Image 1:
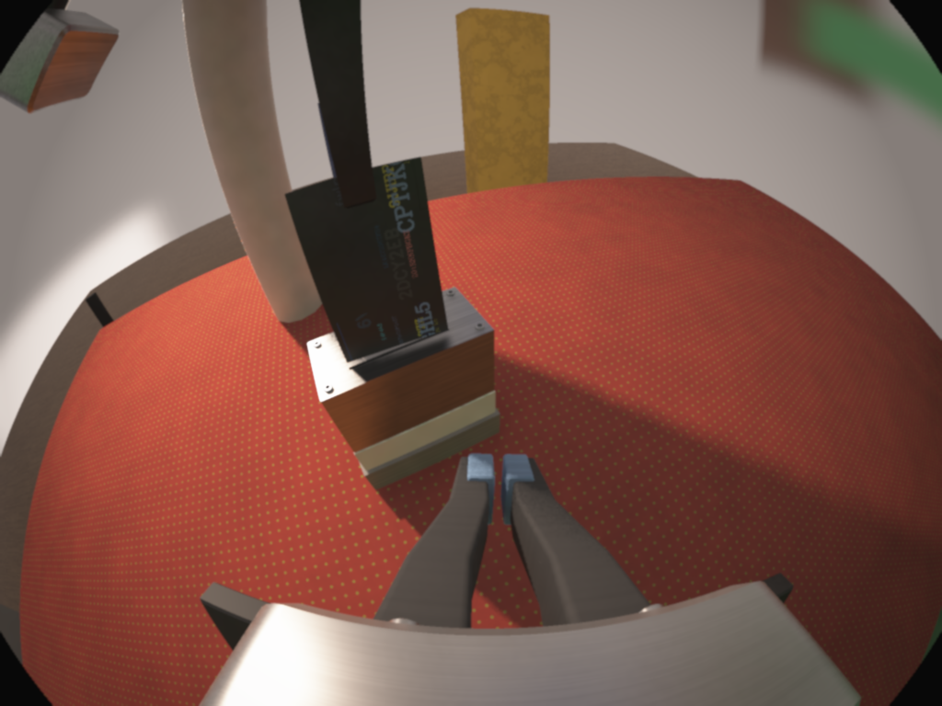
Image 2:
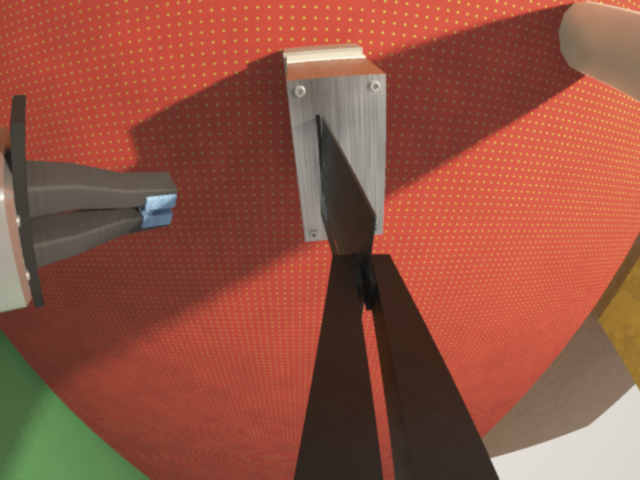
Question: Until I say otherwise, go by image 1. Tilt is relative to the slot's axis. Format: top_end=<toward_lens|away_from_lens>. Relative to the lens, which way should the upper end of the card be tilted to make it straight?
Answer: top_end=toward_lens

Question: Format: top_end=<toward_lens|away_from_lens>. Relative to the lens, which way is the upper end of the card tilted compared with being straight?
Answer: top_end=away_from_lens

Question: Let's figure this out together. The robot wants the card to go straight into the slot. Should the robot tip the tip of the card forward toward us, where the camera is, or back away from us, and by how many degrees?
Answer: Back away from us, 5 degrees.

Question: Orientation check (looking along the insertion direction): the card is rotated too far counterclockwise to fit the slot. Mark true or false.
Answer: False
